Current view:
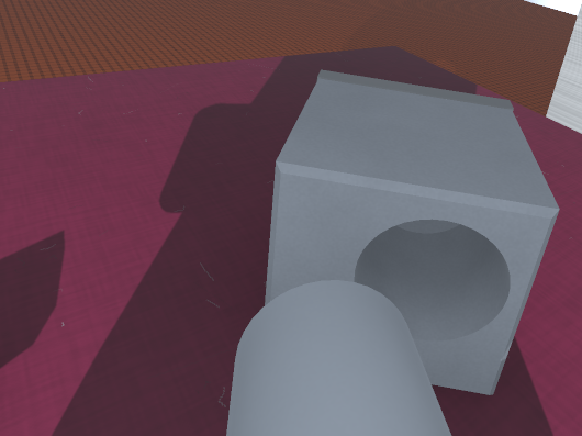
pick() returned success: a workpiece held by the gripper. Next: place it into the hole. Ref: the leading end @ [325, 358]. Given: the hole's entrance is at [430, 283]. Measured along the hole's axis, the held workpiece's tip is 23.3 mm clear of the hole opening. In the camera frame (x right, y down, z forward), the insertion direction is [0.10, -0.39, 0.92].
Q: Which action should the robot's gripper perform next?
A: Tilt the workpiece's rear end 14.5° left and 11.0° away from the camera, pivoting on its leading end. Shift the workpiece 20.5 mm right and 1.0 mm away from the camera. Then push it straight in.
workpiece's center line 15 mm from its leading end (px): [334, 425]
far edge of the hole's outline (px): [424, 340]
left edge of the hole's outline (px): [354, 276]
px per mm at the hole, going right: 4.4
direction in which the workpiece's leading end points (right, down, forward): [-0.16, -0.21, 0.96]
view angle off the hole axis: 42.4°
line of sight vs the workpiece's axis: 39.8°
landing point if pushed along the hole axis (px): [341, 272]
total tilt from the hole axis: 18.1°
